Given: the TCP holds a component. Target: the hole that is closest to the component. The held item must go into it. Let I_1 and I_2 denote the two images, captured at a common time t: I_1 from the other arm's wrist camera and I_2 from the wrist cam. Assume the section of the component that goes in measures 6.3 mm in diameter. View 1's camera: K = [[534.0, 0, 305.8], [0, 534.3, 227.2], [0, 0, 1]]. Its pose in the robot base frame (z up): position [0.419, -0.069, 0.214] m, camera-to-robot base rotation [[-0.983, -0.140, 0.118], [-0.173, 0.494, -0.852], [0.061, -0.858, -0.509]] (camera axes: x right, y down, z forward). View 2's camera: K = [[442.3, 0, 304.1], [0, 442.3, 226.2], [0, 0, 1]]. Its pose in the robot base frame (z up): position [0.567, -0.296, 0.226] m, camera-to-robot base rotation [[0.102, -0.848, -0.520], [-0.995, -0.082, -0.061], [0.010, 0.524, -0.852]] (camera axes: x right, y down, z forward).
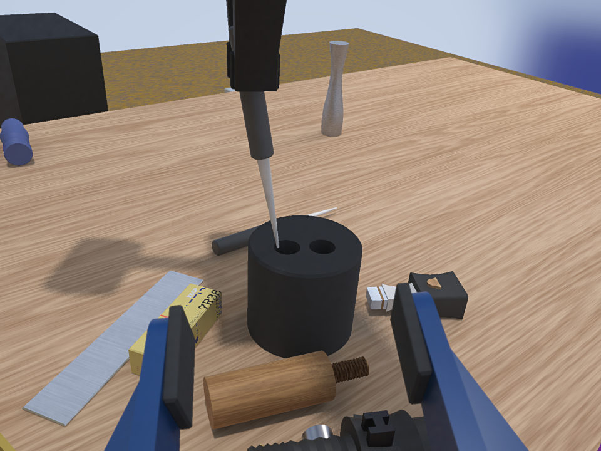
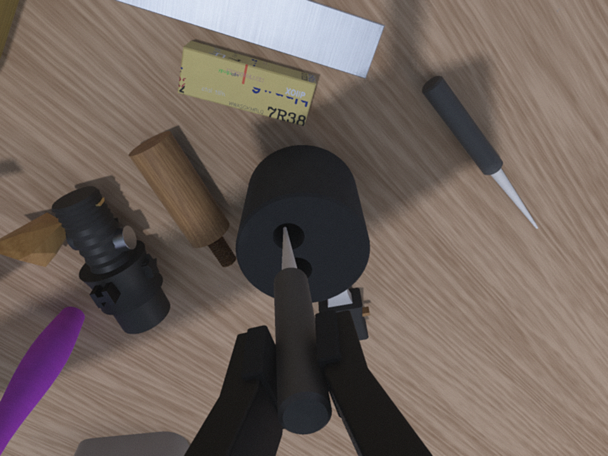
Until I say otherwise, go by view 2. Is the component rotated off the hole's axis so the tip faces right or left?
left

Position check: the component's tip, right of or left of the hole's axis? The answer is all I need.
left

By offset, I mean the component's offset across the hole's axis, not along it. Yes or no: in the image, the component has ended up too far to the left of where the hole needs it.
Yes

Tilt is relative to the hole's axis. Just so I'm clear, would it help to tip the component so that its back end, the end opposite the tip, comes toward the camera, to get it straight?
No

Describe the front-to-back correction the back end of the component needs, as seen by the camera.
Leaning away from the camera

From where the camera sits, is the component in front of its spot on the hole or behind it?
in front

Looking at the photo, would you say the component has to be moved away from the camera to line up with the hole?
Yes
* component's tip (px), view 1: (278, 247)
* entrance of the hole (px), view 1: (287, 247)
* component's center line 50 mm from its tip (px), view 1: (262, 156)
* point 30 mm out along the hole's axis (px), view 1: (289, 196)
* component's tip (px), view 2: (284, 228)
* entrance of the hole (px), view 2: (288, 236)
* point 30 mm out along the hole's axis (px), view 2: (286, 279)
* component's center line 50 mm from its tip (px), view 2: (290, 281)
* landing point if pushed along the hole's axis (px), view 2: (285, 228)
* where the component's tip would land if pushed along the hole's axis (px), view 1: (278, 247)
